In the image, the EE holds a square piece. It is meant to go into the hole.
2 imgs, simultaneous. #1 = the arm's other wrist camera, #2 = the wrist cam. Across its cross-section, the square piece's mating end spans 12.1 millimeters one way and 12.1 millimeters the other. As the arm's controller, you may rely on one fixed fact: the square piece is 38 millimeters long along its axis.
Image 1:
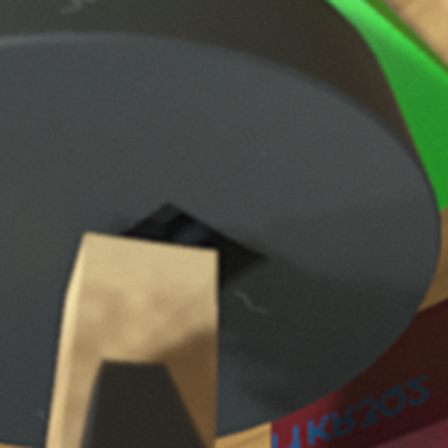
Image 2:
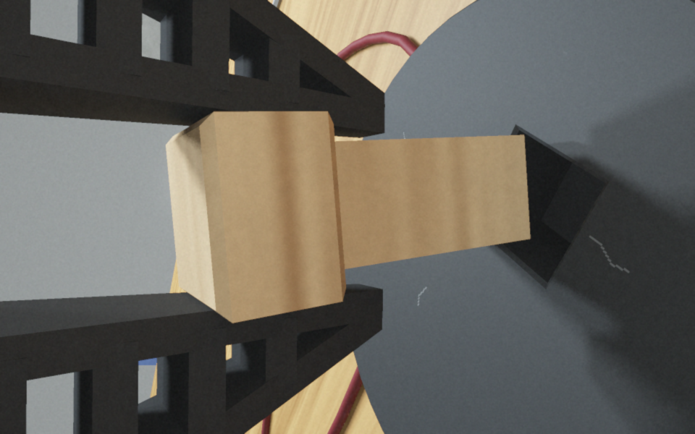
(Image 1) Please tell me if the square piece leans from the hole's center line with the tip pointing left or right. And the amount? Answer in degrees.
right, 5°
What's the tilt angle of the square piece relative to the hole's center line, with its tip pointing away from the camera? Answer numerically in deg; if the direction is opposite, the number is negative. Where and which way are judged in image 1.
-5
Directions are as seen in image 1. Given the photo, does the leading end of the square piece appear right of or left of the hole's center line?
left
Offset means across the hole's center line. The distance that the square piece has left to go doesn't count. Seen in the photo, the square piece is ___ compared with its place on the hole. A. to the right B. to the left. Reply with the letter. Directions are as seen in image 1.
B
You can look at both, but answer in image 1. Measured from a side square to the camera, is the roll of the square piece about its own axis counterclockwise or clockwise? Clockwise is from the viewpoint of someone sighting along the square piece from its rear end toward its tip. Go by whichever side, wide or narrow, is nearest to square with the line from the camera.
clockwise
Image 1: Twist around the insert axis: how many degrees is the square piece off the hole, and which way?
32°, counterclockwise
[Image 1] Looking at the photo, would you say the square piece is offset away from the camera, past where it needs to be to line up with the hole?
No
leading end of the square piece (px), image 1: (138, 273)
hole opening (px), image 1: (169, 267)
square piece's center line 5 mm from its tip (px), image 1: (135, 316)
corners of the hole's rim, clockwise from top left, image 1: (72, 270), (168, 205), (265, 260), (169, 319)
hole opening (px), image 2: (530, 204)
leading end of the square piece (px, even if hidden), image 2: (492, 188)
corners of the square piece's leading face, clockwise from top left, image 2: (459, 147), (524, 138), (529, 234), (465, 230)
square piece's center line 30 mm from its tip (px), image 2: (269, 209)
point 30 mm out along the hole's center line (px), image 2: (318, 199)
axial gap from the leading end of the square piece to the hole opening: 3 mm
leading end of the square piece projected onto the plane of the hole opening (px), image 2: (506, 189)
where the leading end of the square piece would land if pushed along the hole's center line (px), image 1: (137, 252)
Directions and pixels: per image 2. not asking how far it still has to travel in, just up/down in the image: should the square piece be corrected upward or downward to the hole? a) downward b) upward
a
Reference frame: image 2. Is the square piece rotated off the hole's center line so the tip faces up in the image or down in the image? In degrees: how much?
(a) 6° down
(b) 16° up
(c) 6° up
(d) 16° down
c
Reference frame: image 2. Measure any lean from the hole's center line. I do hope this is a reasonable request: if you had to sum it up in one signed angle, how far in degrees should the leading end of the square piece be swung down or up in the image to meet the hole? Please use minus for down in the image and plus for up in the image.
-6°
